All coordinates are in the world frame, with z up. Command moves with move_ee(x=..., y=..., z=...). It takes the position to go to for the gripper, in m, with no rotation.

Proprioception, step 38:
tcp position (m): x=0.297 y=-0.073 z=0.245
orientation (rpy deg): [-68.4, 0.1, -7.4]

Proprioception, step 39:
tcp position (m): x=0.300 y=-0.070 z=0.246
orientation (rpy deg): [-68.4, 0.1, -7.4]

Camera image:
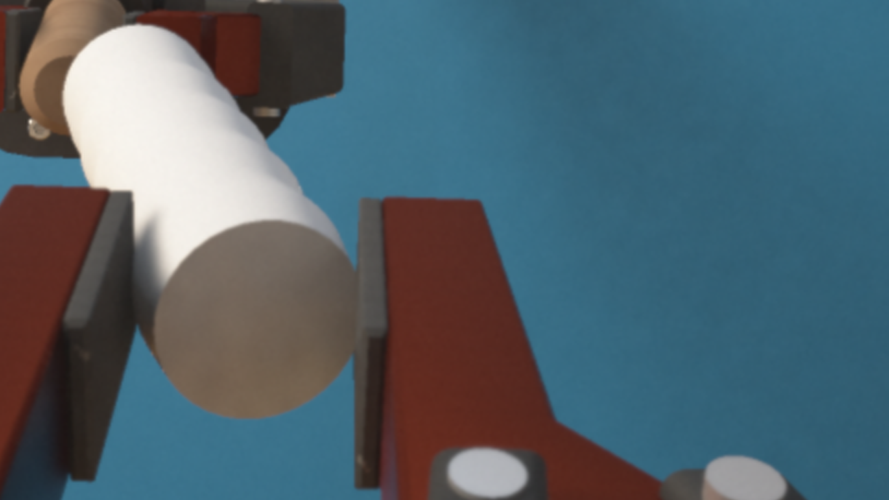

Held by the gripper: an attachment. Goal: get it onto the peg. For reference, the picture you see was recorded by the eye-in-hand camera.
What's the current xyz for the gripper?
x=0.300 y=-0.070 z=0.246
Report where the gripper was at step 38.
x=0.297 y=-0.073 z=0.245
